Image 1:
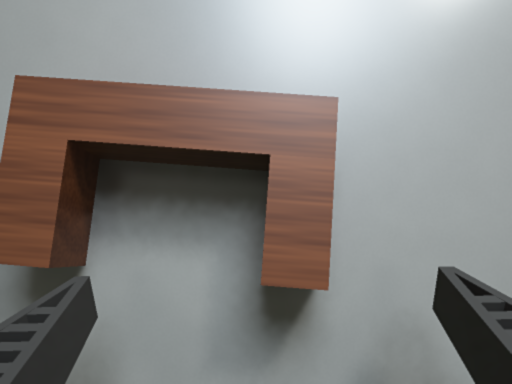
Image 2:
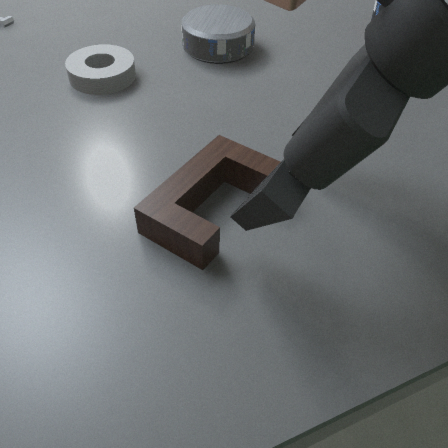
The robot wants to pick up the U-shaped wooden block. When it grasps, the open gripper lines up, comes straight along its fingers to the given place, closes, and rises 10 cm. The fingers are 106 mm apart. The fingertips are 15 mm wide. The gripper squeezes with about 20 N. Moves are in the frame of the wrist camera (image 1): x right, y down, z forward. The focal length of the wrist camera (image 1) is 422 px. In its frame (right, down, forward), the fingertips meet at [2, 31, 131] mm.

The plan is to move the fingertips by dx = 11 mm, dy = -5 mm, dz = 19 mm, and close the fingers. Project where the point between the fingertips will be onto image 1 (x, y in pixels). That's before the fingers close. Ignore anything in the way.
[292, 266]

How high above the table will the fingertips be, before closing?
9 mm

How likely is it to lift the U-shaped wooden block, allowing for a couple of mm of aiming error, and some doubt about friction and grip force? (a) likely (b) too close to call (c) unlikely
a
